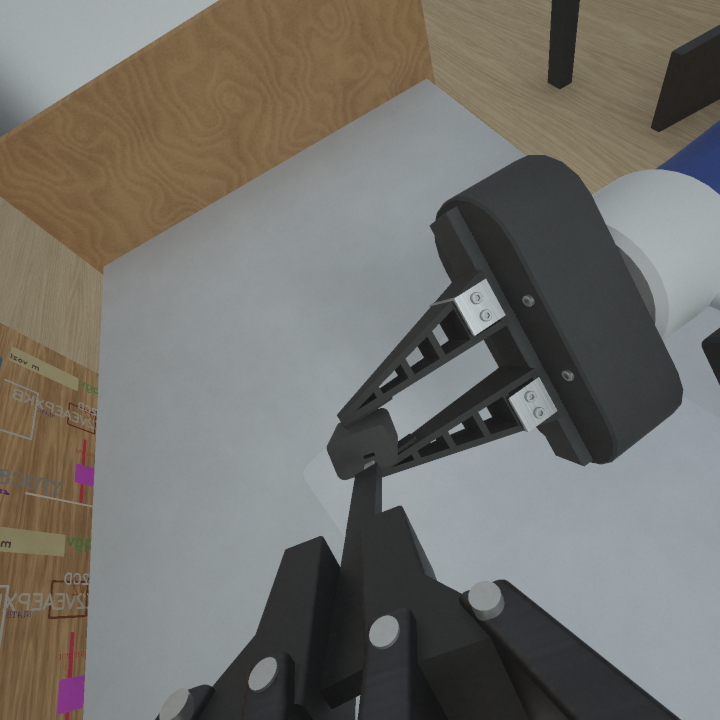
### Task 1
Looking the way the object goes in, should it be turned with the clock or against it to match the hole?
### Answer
With it
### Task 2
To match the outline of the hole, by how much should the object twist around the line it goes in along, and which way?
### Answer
Clockwise, 11°.
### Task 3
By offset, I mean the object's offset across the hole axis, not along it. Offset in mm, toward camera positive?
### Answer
-0.9 mm
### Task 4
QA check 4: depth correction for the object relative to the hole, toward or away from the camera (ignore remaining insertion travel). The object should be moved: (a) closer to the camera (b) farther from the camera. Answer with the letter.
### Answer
a
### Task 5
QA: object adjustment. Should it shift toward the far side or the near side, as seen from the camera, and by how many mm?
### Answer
Near side, 0.9 mm
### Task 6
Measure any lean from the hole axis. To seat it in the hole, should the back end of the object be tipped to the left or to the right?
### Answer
left
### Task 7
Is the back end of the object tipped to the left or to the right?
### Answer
right
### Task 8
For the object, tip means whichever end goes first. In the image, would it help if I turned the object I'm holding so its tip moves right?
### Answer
Yes
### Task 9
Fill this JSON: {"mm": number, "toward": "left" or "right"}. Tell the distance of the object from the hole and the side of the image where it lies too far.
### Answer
{"mm": 0.6, "toward": "right"}
